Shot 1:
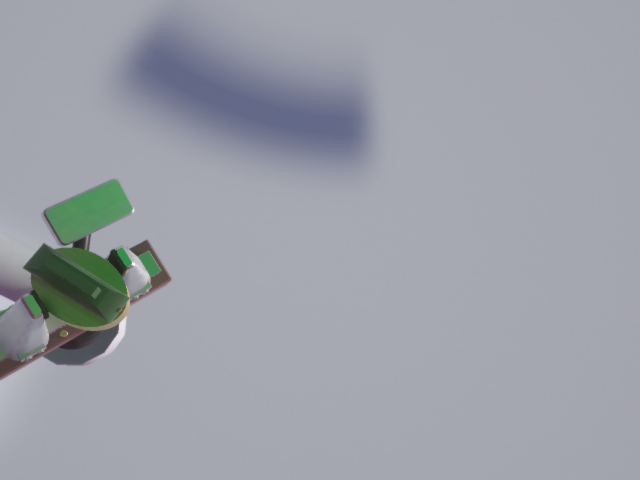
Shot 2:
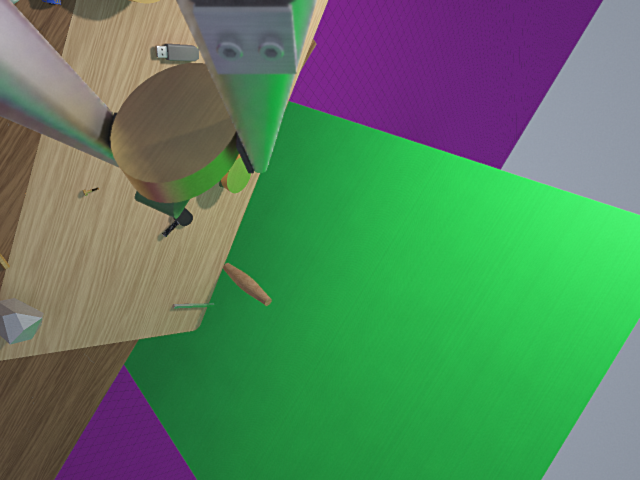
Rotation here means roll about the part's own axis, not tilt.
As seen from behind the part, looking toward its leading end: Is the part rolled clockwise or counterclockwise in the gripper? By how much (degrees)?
Clockwise, 23 degrees
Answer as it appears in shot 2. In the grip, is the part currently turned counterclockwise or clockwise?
Clockwise
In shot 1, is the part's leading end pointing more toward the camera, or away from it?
Toward
